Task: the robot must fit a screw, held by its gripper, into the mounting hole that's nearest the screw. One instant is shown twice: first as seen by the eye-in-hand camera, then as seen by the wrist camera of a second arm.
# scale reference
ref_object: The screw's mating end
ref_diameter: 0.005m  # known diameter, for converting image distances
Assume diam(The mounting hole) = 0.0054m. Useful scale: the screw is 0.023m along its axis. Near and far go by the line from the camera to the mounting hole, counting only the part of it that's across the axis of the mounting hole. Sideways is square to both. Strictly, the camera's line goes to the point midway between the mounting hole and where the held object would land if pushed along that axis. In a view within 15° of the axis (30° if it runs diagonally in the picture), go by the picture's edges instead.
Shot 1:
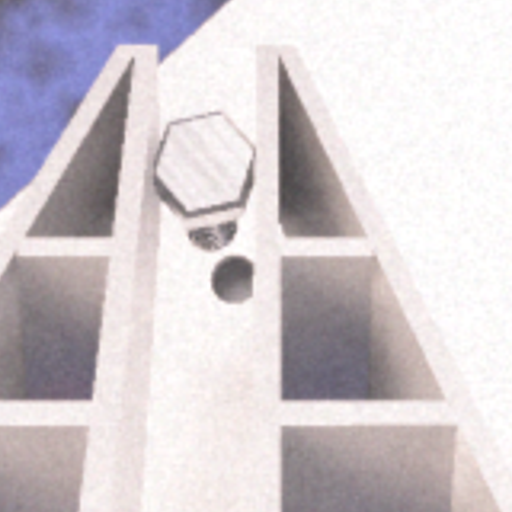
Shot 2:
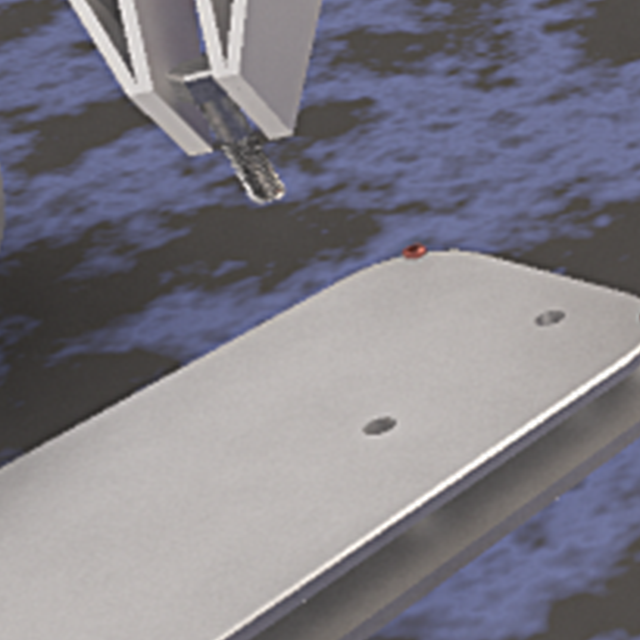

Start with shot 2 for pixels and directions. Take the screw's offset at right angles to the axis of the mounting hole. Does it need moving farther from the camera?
No.
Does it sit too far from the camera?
Yes.
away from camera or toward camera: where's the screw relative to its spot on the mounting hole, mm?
away from camera, 3.3 mm
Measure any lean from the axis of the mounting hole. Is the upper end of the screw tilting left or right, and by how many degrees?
Left, 3 degrees
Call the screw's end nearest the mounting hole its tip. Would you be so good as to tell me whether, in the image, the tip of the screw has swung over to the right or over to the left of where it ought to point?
It has swung 3° over to the right.
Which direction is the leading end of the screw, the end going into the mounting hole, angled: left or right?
right
